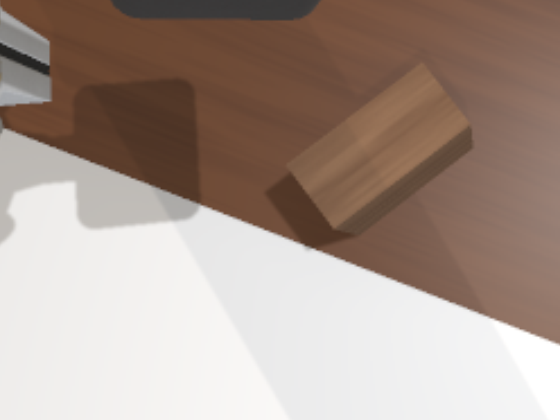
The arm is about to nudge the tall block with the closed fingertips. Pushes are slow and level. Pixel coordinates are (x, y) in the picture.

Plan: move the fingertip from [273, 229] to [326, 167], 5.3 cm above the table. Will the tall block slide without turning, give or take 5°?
No
